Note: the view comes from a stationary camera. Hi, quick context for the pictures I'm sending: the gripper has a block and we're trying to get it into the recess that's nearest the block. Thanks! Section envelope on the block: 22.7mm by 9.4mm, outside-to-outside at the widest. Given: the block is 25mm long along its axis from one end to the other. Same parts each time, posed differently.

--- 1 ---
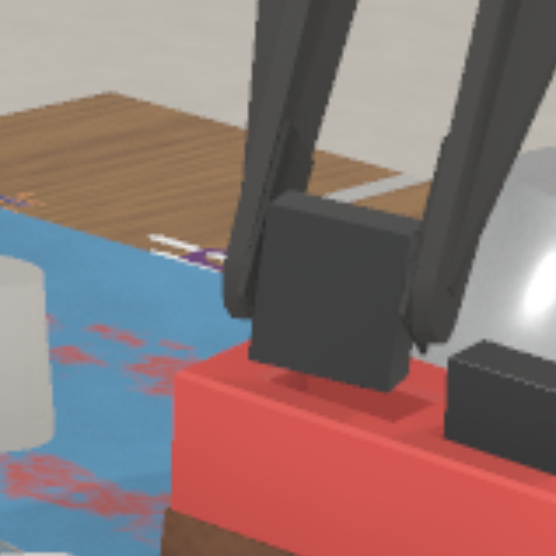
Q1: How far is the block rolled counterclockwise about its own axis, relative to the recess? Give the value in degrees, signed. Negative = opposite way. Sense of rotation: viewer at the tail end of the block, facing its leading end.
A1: 17.5
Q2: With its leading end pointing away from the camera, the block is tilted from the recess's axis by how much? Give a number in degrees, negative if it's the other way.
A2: -3.7
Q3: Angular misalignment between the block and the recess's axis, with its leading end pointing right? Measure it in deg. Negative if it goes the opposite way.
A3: -5.4
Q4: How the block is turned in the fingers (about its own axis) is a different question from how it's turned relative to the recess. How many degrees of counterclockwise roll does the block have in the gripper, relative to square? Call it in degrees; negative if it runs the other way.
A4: 0.5

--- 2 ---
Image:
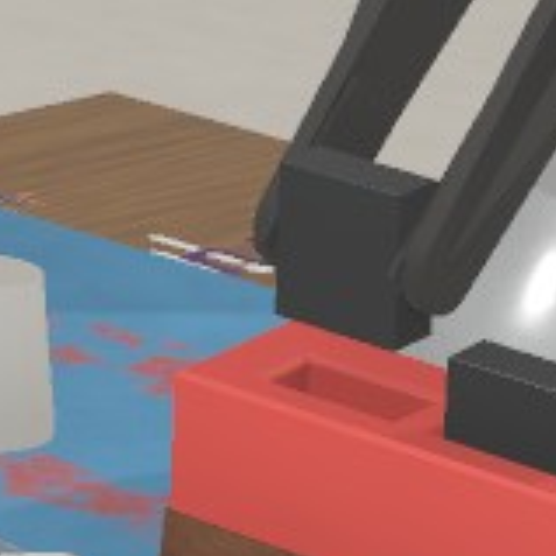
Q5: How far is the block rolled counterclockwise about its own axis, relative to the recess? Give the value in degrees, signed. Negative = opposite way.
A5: 0.0
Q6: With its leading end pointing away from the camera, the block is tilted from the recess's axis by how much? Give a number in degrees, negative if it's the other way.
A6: 0.0
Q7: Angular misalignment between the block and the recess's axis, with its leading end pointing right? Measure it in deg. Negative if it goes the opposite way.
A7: 0.0
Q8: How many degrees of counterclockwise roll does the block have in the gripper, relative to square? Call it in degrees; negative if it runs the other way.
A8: 0.0

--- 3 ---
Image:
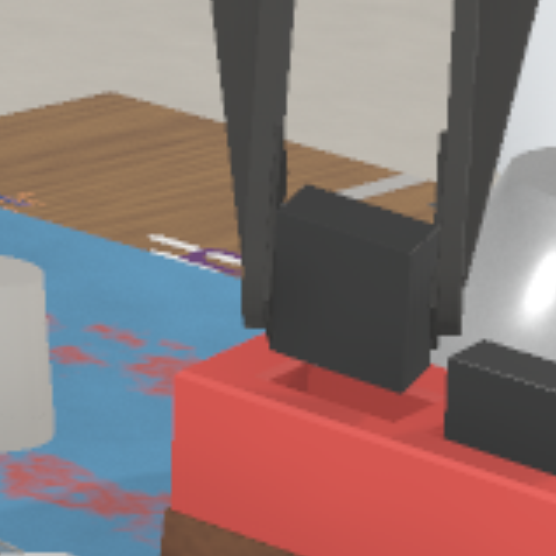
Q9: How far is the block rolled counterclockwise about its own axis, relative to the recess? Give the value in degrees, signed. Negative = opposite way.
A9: 9.7
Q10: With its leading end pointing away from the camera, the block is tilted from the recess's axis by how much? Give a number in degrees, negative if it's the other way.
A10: 10.7
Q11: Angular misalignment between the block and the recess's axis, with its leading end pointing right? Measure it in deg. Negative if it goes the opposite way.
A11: -1.2
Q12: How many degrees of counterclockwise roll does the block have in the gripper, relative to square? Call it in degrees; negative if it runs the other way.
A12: -24.1

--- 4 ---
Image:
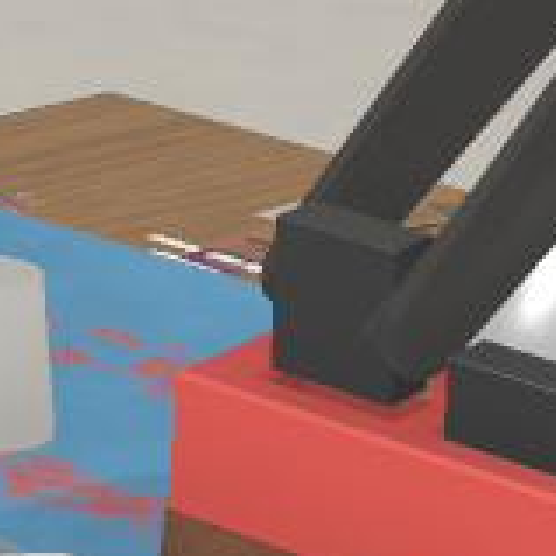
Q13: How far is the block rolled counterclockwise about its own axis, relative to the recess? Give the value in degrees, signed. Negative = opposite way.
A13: 0.0
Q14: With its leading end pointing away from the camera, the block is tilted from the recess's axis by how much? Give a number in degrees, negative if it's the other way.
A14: 0.0
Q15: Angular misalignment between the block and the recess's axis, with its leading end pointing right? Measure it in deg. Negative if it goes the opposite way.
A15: 0.1
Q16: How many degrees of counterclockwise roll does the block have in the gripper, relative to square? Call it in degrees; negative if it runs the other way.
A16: 15.6

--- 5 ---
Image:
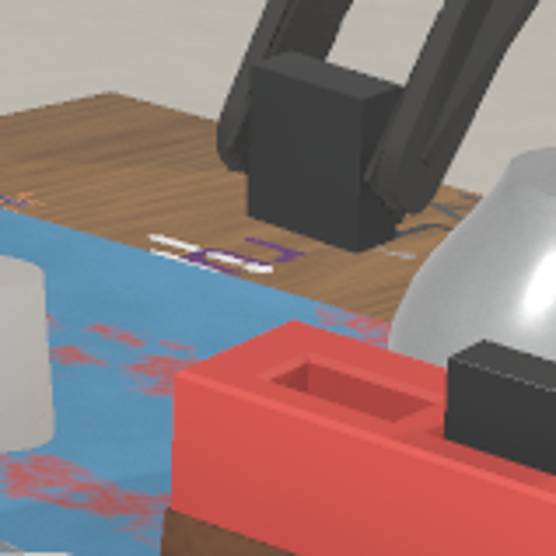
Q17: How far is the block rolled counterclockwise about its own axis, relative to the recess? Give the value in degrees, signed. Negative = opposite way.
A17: -3.6
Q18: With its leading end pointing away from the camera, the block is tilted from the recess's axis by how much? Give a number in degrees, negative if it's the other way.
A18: 0.0
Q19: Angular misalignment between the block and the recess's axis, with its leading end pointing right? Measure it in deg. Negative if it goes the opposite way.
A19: 0.0
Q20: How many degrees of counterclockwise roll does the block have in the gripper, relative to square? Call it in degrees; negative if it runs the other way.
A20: -9.0

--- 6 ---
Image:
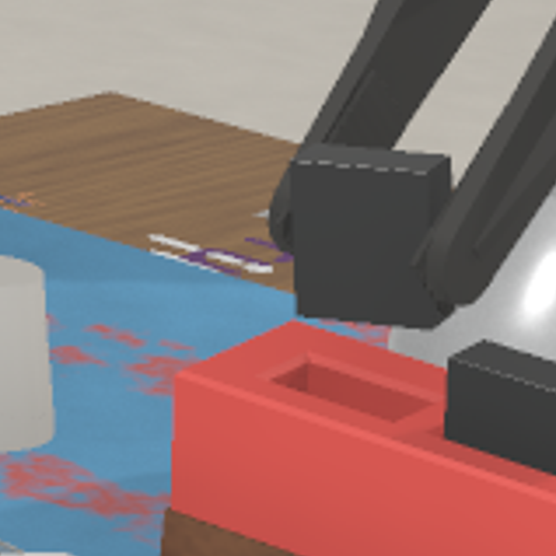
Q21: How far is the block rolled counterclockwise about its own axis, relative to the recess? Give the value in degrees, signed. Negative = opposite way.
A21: 13.6
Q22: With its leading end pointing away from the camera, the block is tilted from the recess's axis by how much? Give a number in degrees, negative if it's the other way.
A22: -3.1
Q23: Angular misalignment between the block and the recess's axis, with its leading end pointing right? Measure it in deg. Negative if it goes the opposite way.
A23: 4.3
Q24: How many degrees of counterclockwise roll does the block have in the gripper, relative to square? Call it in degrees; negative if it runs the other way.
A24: 13.6

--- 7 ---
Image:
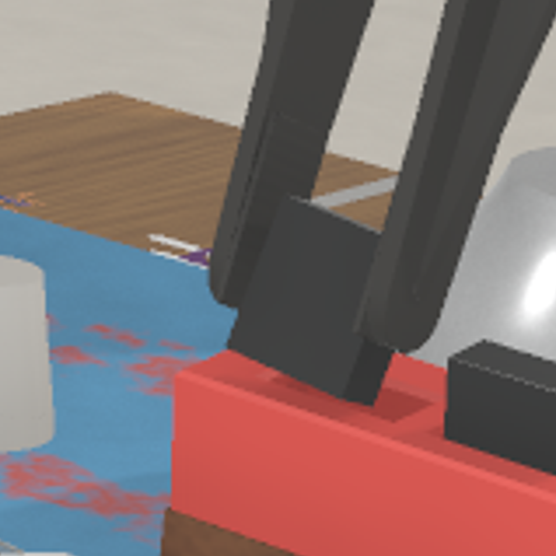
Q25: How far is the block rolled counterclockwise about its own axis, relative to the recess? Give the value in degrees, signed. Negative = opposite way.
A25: 0.0
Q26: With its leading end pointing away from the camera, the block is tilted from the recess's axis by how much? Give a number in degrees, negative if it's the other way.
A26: -17.6
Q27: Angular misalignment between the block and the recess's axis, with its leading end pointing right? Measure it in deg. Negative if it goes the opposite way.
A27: -19.0
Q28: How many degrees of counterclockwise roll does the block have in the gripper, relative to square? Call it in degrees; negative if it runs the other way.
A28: 3.4

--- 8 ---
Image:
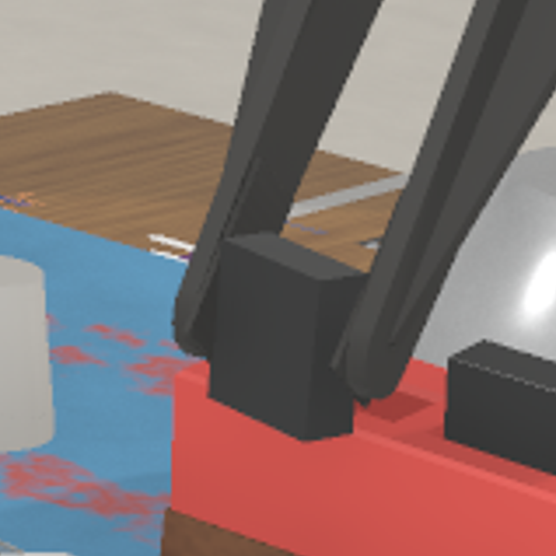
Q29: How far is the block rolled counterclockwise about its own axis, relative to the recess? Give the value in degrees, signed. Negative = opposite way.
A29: -12.2
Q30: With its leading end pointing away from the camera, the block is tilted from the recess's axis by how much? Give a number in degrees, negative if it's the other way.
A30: -4.7
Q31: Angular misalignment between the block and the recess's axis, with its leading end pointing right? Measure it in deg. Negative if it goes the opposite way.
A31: -3.5
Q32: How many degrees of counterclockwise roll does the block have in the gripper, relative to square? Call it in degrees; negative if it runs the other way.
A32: -20.5
